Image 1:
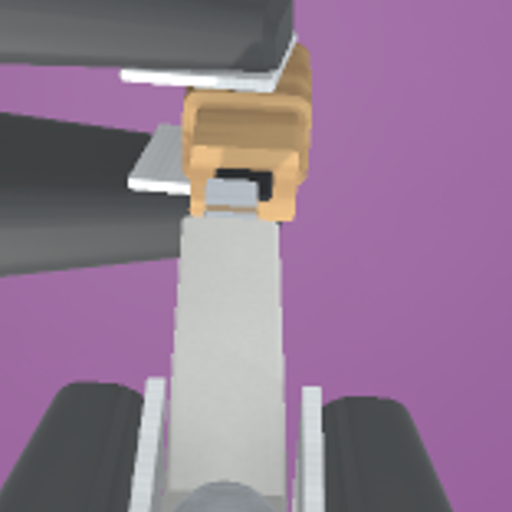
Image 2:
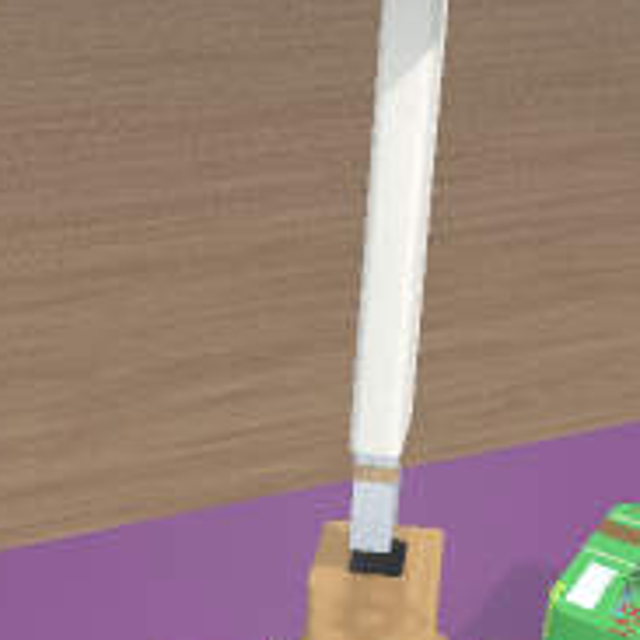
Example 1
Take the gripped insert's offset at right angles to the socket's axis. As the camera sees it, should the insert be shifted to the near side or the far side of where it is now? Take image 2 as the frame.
the far side
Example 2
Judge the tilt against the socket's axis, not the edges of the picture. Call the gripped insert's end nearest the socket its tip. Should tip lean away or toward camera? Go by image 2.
away
